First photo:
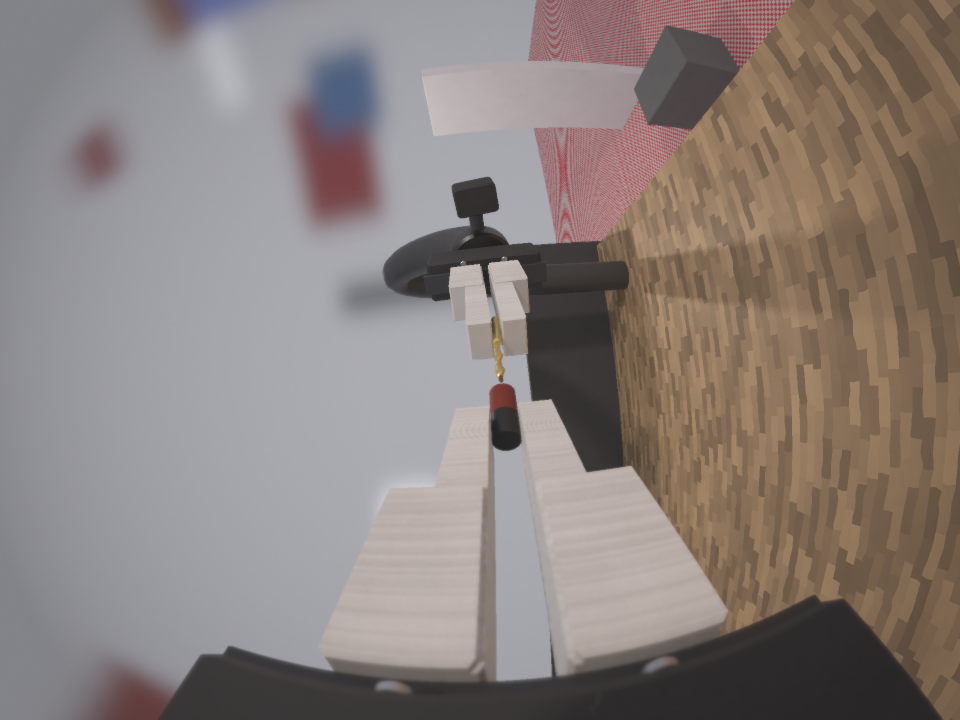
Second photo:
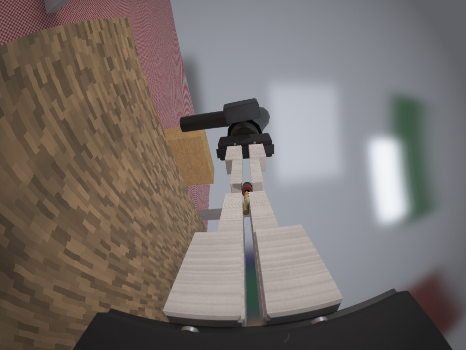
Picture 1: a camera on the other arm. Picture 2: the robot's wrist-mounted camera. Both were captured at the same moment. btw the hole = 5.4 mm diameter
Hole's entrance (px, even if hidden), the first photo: [502, 393]
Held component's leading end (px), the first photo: [500, 378]
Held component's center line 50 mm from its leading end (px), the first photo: [495, 325]
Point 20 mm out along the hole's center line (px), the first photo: [499, 366]
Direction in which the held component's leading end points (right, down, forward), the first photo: [0.01, 0.57, -0.82]
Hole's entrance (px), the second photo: [247, 191]
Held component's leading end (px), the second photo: [246, 193]
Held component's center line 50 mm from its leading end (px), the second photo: [246, 209]
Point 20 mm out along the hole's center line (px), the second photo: [246, 196]
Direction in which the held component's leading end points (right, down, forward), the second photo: [0.09, -0.14, 0.99]
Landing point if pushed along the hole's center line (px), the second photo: [246, 191]
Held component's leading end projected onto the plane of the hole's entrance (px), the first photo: [502, 392]
